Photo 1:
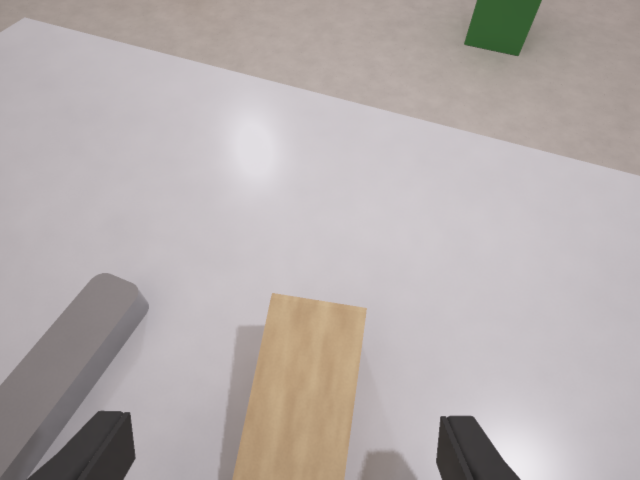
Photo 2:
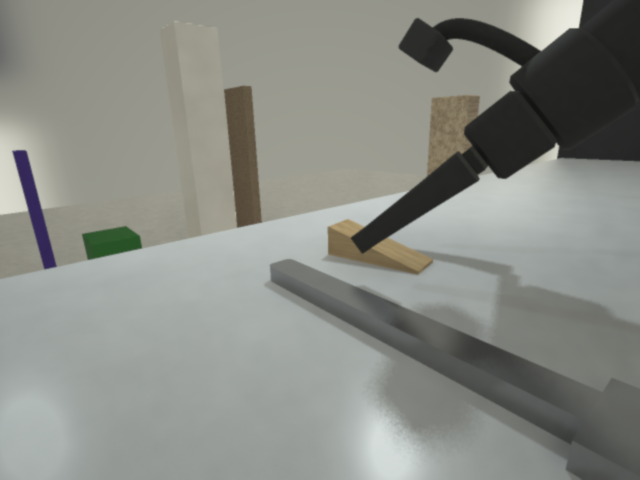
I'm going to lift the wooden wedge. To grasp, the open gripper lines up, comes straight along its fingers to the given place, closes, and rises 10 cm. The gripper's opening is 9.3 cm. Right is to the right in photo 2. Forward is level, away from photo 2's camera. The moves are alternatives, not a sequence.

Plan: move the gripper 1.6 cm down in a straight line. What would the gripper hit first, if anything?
Nothing

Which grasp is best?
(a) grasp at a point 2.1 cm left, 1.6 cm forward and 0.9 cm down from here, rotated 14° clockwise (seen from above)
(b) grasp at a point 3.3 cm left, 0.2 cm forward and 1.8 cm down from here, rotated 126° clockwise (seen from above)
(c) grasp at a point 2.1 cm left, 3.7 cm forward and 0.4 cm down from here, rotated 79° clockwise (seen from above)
(a)

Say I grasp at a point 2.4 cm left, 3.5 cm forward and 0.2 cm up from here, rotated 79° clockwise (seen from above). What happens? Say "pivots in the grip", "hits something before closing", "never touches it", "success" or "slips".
slips

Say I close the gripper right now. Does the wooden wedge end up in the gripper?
No

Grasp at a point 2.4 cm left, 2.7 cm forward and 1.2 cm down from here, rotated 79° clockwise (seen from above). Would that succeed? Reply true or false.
false

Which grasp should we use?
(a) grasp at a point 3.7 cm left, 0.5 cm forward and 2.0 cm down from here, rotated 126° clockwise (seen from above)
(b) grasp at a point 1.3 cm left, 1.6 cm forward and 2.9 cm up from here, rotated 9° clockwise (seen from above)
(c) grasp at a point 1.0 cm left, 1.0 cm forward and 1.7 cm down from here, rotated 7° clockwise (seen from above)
(c)

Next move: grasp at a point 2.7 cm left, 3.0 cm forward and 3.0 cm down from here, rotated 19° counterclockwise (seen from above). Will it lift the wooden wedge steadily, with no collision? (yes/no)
no
